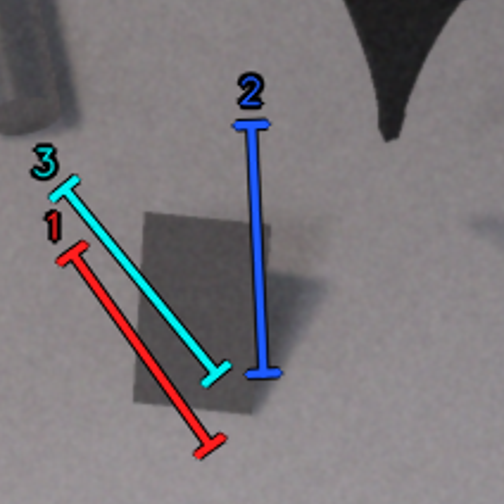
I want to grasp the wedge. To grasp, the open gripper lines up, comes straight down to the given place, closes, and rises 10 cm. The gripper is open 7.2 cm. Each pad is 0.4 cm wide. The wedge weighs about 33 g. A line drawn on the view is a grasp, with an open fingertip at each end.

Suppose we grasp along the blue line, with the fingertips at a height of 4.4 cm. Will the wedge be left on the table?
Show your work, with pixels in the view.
Open fingertips: (251, 124) and (263, 373)
Way in: clear.
Between the pads: nothing. They close 0.5 cm short of it.
Answer: Yes
